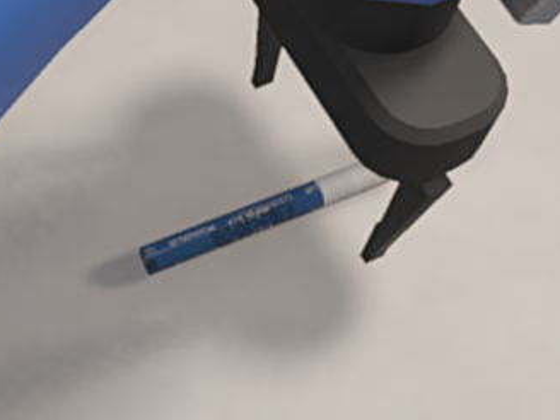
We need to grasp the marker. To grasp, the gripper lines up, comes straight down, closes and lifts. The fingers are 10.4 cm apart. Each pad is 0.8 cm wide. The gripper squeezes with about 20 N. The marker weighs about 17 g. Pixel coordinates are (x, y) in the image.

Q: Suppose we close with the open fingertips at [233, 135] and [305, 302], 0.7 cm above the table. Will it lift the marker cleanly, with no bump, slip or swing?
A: Yes
